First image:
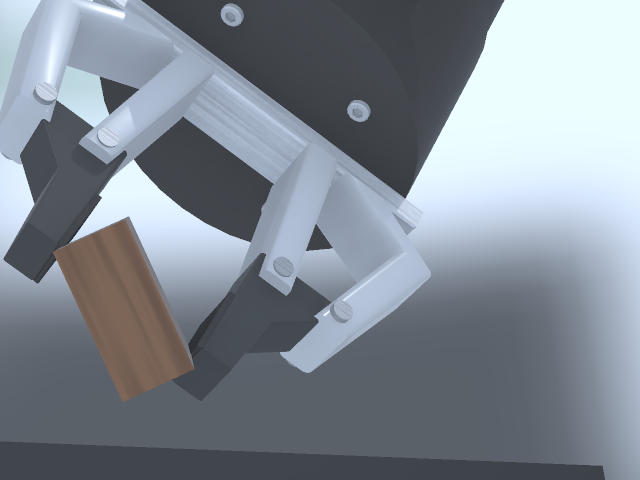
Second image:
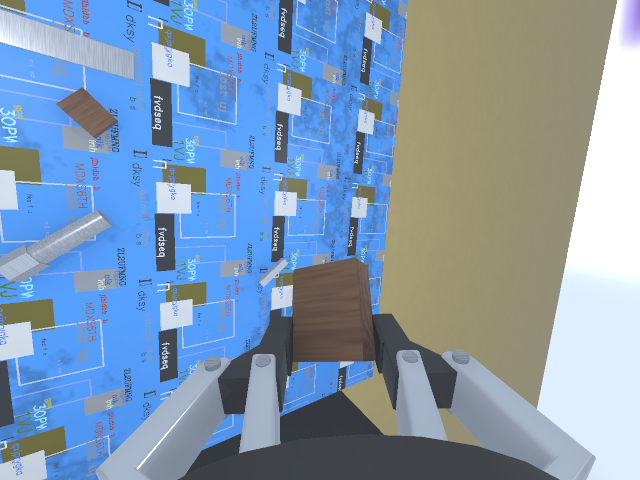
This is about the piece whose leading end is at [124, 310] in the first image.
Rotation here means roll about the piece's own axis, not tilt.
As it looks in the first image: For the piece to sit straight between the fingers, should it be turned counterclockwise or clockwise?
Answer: Counterclockwise
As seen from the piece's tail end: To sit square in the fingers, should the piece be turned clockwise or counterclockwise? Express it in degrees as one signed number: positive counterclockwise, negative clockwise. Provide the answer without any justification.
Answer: -29
